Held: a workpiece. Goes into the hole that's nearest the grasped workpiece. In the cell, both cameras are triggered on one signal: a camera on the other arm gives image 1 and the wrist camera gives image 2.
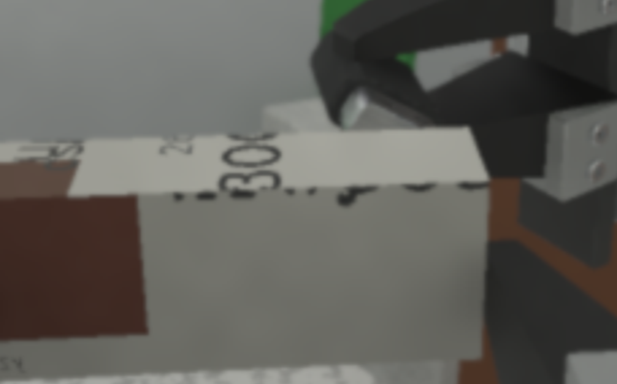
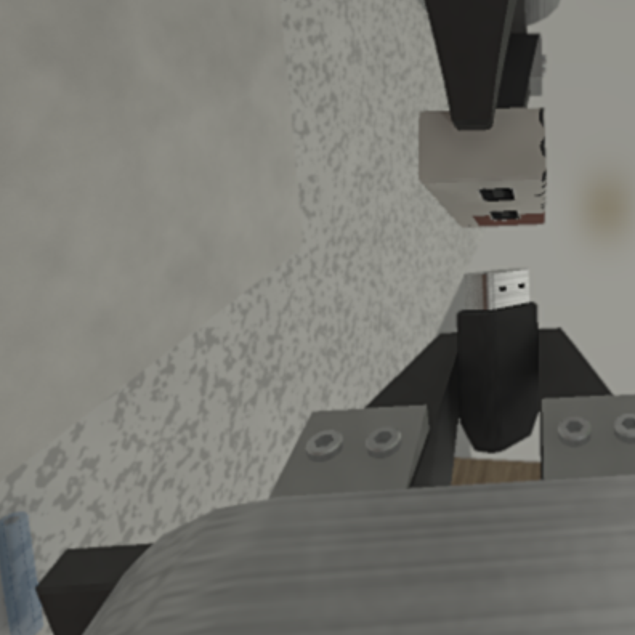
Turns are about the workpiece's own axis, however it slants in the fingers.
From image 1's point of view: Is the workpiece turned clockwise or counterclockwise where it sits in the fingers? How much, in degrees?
32° clockwise
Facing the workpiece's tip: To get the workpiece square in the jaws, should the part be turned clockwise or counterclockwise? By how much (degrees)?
32° counterclockwise
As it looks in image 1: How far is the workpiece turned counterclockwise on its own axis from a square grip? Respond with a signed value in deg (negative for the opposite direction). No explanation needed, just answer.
-32
